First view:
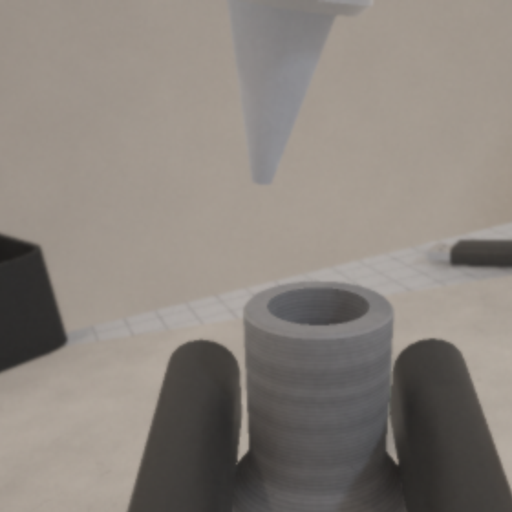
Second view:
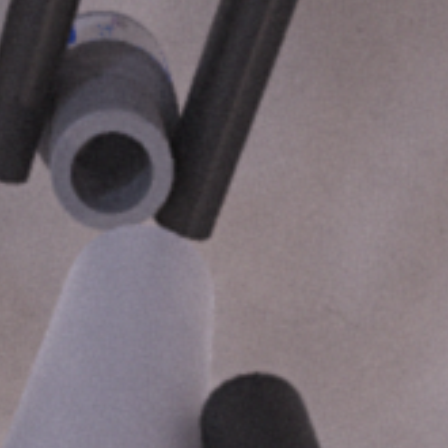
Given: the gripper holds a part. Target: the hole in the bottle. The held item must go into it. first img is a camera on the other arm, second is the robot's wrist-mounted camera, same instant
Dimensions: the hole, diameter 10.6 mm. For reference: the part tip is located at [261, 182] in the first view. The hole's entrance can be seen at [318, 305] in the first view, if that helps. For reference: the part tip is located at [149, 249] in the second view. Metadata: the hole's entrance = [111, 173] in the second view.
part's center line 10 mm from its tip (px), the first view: [273, 74]
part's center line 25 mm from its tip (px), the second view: [133, 324]
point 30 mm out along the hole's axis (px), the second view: [122, 264]
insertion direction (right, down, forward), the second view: [-0.02, -0.53, 0.85]
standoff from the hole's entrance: 11.6 mm
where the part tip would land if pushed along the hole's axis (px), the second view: [143, 216]
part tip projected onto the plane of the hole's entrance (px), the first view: [264, 291]
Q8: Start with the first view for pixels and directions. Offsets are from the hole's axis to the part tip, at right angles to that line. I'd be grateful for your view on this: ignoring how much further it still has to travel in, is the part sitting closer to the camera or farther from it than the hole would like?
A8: farther
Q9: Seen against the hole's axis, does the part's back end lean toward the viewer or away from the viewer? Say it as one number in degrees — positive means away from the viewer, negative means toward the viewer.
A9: -1
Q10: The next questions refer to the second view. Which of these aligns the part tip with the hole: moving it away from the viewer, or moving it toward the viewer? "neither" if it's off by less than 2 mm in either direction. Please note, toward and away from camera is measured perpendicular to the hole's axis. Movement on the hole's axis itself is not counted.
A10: toward
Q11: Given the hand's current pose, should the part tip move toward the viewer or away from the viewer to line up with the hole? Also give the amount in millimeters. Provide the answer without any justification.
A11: 6.2 mm toward
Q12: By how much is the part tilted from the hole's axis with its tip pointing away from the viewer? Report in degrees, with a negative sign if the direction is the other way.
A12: 5
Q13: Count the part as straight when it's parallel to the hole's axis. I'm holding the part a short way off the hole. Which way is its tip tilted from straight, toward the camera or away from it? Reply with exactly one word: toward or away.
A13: away
